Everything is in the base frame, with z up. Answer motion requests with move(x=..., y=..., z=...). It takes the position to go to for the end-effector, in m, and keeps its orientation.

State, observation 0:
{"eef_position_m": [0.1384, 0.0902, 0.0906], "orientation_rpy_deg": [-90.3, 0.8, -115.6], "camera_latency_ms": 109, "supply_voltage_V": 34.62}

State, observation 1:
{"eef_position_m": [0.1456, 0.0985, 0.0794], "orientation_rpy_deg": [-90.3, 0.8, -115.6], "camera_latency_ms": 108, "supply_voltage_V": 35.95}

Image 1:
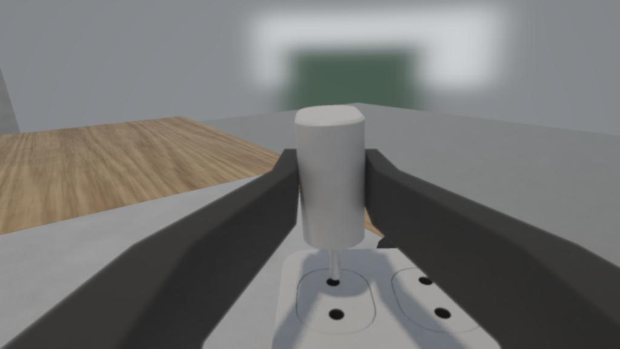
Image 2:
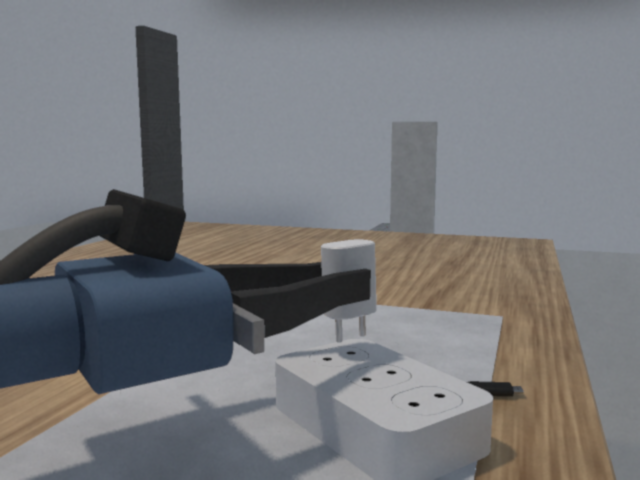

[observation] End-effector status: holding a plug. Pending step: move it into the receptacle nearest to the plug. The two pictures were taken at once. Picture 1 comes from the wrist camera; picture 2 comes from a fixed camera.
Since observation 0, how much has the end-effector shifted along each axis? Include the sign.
[0.0072, 0.0083, -0.0112]
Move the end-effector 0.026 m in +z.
move(x=0.1456, y=0.0985, z=0.1054)
